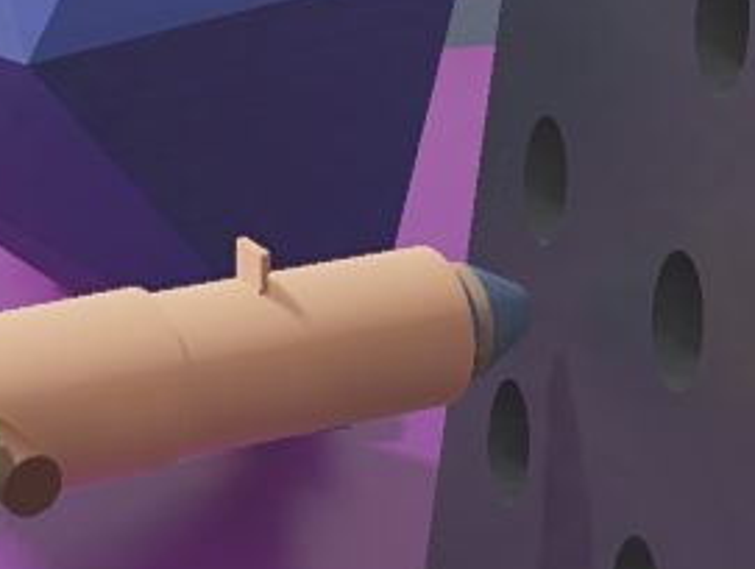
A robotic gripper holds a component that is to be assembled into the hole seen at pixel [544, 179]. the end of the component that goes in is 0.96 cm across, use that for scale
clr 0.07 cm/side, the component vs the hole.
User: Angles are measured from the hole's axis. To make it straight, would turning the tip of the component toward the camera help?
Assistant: Yes

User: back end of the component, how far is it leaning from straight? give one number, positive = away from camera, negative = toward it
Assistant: -13°

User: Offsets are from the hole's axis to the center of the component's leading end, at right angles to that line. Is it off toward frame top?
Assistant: No

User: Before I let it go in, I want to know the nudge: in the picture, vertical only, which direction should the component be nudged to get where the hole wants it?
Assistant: Up

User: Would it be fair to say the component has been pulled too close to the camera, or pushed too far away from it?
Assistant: pulled

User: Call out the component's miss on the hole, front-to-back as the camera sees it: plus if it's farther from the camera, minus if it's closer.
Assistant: -4 mm

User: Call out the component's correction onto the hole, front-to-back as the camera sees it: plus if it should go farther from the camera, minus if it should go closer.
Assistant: +4 mm

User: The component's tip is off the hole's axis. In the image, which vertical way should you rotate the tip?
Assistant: Down

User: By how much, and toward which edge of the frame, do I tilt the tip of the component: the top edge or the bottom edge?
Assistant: 10° toward the bottom edge
